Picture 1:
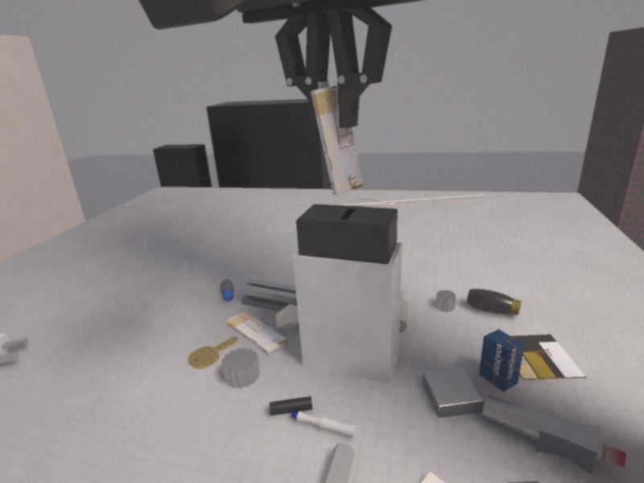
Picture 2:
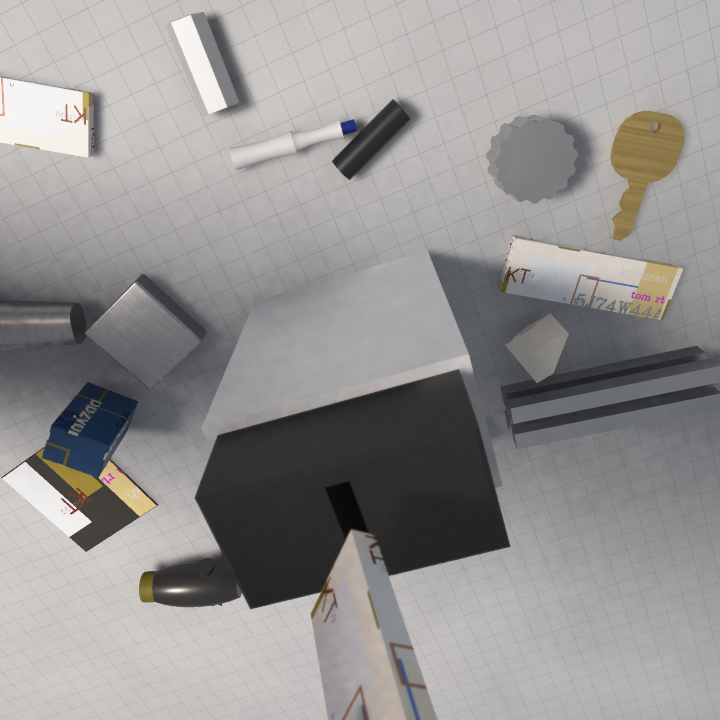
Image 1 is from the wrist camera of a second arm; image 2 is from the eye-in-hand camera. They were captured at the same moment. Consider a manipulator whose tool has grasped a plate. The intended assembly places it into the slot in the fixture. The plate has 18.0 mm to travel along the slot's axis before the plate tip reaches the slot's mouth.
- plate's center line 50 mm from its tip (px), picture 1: [333, 117]
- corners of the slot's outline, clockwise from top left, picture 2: [324, 487], [349, 480], [377, 556], [354, 562]
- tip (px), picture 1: [348, 190]
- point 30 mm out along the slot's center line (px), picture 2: [351, 624]
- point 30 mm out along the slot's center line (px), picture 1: [346, 172]
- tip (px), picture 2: [342, 574]

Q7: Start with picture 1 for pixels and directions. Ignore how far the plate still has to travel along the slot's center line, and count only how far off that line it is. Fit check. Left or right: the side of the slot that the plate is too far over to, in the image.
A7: Right

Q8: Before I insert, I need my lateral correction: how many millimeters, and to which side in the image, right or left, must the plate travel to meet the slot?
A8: 1.0 mm, left
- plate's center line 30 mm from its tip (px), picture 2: [372, 698]
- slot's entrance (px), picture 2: [351, 522]

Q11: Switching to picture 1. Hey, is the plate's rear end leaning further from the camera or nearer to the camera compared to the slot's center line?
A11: further

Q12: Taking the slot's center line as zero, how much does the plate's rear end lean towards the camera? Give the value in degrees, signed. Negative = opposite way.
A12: -4
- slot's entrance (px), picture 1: [347, 213]

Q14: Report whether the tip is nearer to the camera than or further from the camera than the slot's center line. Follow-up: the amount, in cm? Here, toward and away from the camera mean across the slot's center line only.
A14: nearer, 0.21 cm

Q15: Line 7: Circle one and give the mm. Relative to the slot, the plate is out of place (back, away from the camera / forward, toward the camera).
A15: Forward, toward the camera, 2.1 mm
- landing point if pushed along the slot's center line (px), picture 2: [343, 518]

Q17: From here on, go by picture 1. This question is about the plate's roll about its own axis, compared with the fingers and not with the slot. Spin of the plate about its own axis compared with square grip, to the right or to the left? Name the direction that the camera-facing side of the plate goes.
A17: left

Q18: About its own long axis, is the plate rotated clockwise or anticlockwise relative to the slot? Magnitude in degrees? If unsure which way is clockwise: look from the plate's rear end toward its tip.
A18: clockwise, 41 degrees

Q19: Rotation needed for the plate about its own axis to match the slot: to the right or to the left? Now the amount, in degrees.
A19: right, 41 degrees

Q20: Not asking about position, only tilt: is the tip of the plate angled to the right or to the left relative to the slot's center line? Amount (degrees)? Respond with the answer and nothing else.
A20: right, 10 degrees
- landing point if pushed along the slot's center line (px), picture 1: [349, 214]
